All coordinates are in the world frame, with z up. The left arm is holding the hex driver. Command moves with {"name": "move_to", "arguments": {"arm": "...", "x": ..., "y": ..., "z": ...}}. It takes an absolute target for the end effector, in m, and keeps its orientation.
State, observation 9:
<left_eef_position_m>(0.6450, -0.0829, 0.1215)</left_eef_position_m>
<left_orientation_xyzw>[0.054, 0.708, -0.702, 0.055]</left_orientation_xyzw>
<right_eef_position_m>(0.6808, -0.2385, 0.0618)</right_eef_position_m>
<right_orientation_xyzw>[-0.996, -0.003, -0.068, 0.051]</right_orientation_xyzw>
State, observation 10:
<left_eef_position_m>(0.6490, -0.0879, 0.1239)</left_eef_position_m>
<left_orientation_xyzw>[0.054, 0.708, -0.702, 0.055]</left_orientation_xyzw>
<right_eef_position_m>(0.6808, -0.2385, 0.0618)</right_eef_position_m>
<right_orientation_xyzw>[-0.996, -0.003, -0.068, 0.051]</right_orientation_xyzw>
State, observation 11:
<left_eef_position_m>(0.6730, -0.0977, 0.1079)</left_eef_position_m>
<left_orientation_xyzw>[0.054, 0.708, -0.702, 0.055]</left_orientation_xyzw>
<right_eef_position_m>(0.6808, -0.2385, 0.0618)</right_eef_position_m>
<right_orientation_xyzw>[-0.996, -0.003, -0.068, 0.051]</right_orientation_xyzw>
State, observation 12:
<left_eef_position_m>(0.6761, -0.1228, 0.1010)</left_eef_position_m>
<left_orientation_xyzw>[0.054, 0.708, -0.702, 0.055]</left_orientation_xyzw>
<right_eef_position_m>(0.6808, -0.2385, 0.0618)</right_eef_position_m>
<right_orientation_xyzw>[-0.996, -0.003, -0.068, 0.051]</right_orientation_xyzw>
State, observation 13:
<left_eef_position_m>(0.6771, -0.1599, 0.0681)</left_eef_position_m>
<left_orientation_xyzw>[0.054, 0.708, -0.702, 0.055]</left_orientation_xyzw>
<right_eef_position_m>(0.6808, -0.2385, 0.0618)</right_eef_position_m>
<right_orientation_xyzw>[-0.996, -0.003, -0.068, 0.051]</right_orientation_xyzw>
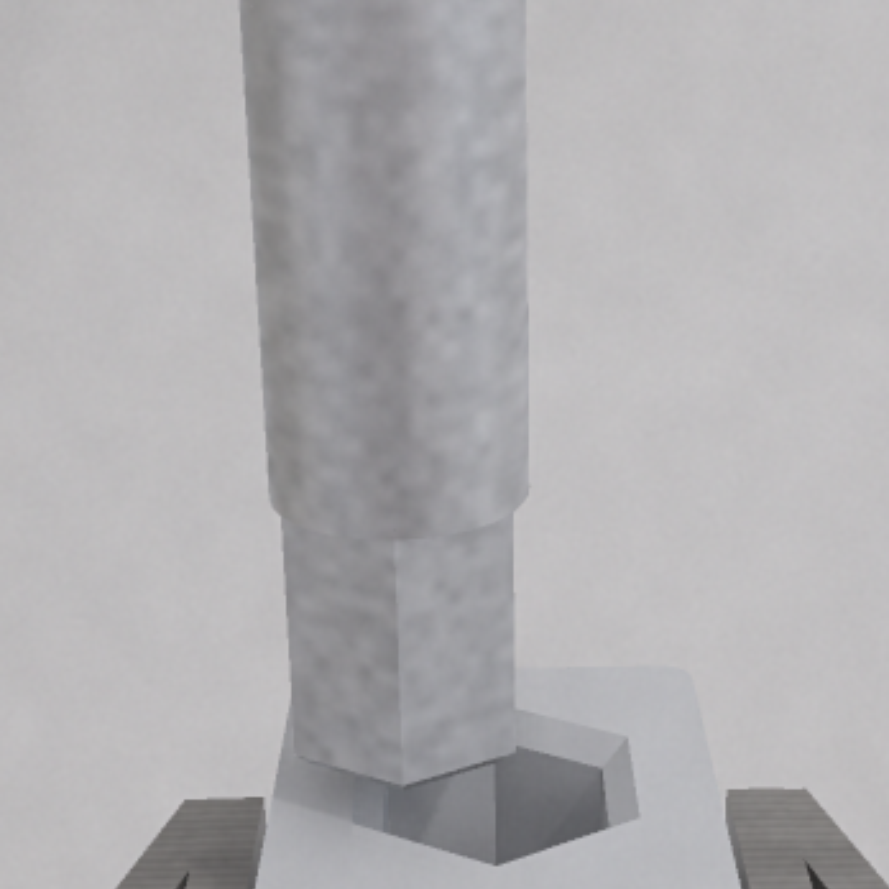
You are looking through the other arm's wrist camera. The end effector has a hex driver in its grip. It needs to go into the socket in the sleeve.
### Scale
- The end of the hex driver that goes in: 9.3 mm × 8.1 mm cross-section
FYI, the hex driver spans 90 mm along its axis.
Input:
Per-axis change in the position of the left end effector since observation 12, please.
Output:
(0.0010, -0.0371, -0.0329)
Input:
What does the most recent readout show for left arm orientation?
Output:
[0.054, 0.708, -0.702, 0.055]
